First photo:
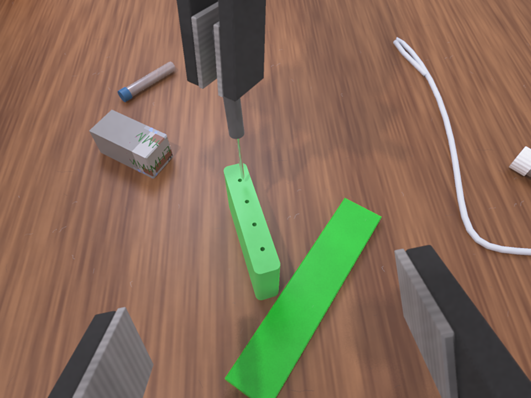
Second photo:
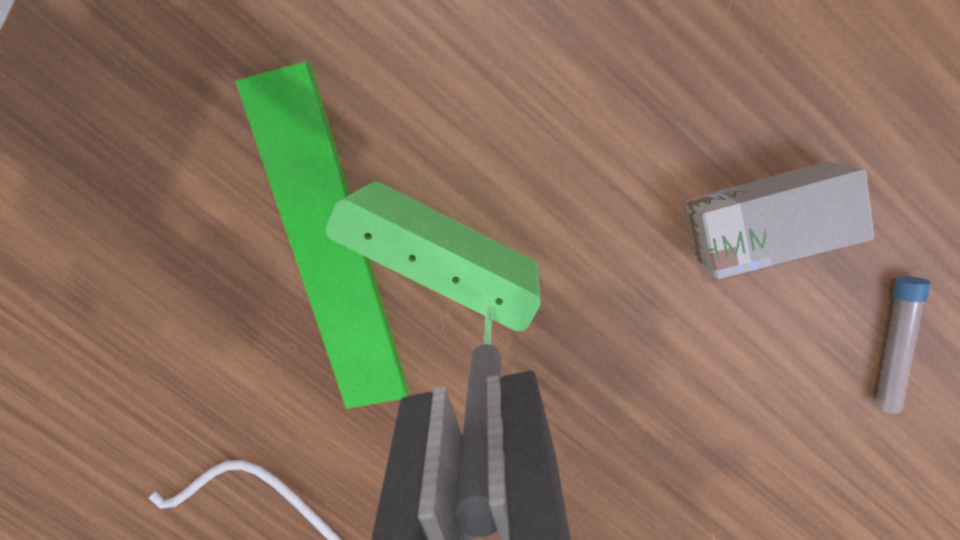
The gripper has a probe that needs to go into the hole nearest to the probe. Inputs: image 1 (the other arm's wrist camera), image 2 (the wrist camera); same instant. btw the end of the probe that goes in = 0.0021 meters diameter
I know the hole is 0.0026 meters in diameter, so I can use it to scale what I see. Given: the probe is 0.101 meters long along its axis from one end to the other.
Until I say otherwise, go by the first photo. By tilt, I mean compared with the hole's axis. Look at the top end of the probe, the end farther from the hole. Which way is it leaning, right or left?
Left
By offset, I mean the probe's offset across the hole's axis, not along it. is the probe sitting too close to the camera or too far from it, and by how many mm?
too close to the camera, 2 mm
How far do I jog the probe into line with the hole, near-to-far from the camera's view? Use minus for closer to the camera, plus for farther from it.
+2 mm
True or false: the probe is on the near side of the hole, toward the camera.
True
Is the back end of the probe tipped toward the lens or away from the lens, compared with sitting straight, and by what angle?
Away from the lens, 2°
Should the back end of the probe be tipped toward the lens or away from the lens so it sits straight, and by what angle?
Toward the lens, 2°
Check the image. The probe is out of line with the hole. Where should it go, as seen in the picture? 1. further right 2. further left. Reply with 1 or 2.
2
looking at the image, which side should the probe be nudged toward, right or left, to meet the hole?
left
